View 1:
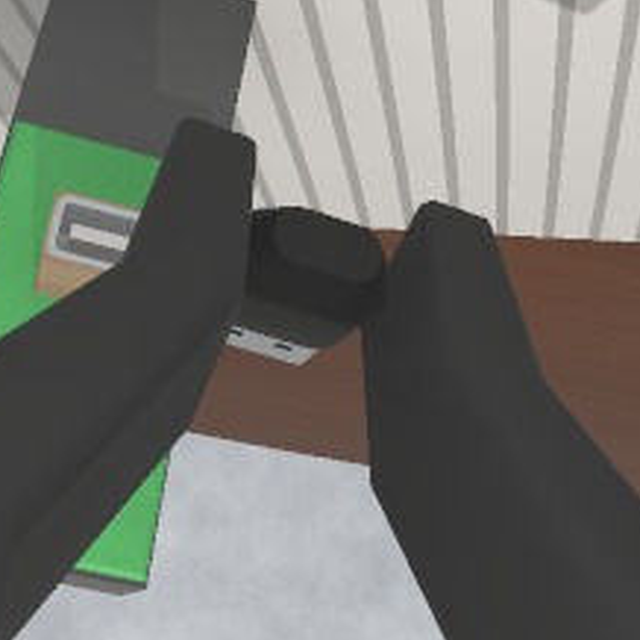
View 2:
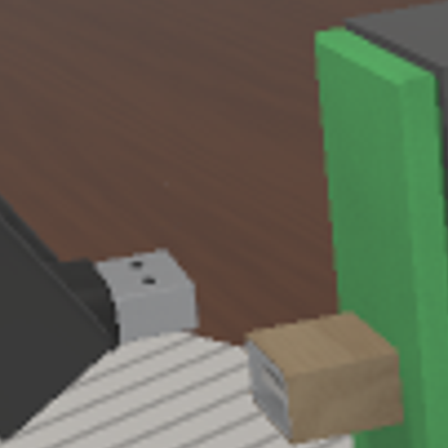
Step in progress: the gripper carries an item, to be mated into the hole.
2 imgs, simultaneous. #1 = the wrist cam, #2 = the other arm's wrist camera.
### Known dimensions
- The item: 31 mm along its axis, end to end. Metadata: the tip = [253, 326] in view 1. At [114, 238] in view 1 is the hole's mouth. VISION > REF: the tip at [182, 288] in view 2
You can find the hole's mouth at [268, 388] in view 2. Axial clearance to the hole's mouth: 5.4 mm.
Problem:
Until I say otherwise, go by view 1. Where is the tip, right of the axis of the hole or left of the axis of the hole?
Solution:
Right

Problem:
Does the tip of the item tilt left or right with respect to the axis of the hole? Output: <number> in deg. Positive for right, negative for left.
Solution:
0

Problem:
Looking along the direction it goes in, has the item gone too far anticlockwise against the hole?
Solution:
No

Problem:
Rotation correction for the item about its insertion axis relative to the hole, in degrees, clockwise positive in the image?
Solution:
-4

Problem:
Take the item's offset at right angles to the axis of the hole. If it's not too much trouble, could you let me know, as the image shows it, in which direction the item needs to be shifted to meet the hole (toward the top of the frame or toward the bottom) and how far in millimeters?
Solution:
Toward the top of the frame, 12.0 mm

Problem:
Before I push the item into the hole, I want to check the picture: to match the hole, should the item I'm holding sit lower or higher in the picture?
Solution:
higher
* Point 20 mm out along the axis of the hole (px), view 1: [137, 179]
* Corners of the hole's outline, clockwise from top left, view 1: [65, 201], [172, 229], [163, 276], [53, 248]
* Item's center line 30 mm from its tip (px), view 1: [326, 246]
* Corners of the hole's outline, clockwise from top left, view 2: [249, 345], [283, 381], [288, 432], [254, 394]
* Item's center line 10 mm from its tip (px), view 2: [112, 301]
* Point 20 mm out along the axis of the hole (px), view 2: [122, 417]
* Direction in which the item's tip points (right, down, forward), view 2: [0.97, -0.19, 0.16]
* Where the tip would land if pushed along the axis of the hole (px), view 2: [219, 281]
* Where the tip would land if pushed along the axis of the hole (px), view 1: [243, 337]

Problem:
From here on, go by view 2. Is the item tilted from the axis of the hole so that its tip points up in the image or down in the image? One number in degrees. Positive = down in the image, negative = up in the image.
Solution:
0
